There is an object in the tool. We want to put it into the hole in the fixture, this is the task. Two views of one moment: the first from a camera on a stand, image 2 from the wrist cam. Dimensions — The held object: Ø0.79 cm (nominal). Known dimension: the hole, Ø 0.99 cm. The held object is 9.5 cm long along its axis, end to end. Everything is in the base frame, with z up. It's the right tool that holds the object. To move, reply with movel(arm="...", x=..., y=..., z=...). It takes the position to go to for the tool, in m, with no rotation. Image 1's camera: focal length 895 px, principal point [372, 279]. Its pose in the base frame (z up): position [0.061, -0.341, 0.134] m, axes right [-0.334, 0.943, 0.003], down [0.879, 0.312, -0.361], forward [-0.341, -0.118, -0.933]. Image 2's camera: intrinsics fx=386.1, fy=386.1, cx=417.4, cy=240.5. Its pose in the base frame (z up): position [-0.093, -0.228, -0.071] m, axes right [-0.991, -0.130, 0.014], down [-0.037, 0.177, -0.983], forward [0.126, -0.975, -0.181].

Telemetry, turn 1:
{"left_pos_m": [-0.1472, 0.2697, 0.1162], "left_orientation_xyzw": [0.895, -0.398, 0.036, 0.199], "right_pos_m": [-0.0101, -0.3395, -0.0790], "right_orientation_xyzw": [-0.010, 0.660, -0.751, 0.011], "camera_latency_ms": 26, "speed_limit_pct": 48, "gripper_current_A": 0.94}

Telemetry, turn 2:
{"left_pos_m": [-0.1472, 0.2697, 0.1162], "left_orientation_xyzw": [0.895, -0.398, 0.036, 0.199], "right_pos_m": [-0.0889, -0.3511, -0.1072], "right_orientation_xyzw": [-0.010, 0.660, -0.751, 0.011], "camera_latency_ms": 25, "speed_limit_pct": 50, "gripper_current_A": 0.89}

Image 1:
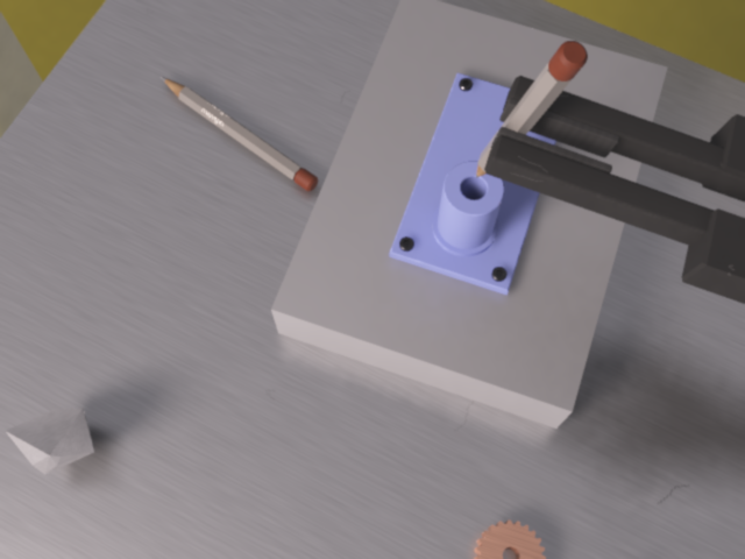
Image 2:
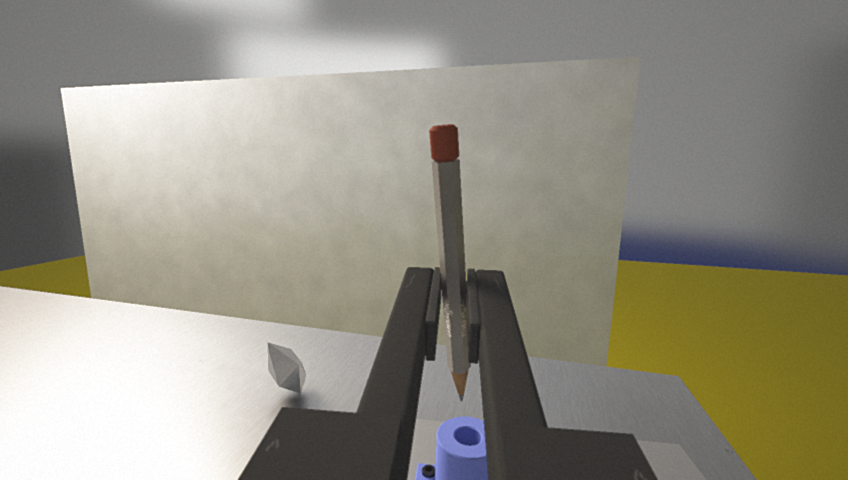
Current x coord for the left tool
-0.1472
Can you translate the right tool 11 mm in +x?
movel(arm="right", x=-0.0779, y=-0.3511, z=-0.1072)
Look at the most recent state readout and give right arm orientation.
[-0.010, 0.660, -0.751, 0.011]
